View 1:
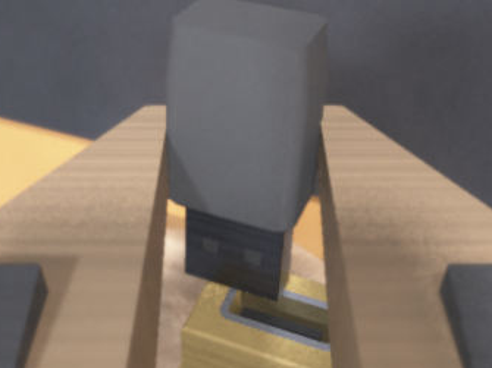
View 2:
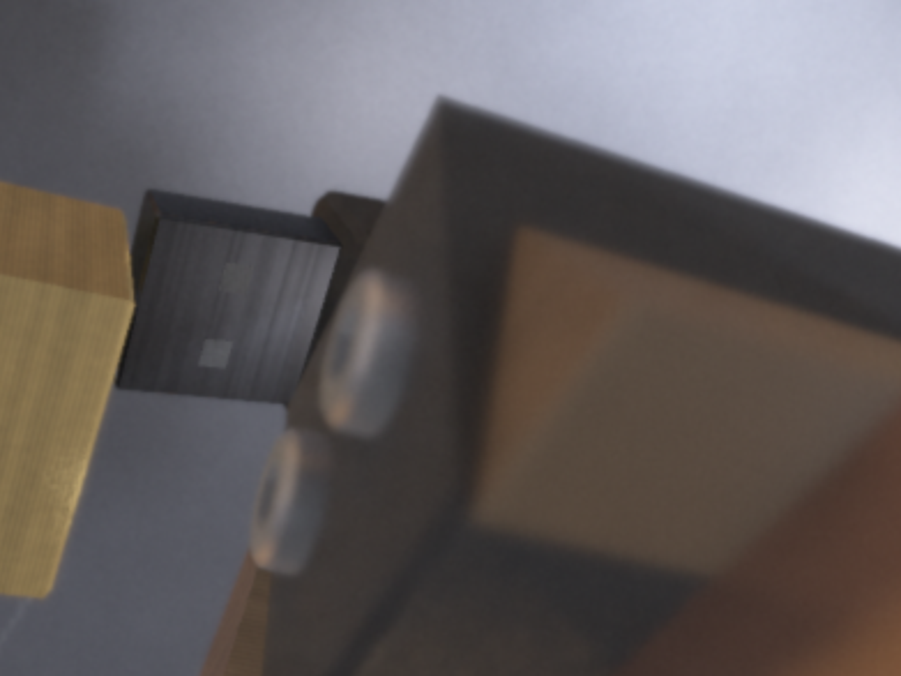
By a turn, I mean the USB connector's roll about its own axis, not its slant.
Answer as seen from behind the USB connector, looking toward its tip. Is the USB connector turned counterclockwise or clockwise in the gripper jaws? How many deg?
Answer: 21.2° clockwise
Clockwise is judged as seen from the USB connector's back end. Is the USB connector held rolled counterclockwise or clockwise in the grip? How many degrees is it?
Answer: 21.2° clockwise
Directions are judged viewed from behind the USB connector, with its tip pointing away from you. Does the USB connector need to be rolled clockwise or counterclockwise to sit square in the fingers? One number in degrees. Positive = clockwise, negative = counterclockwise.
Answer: -21.2
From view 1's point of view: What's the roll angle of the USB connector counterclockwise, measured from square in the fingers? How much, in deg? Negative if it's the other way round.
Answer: -21.2
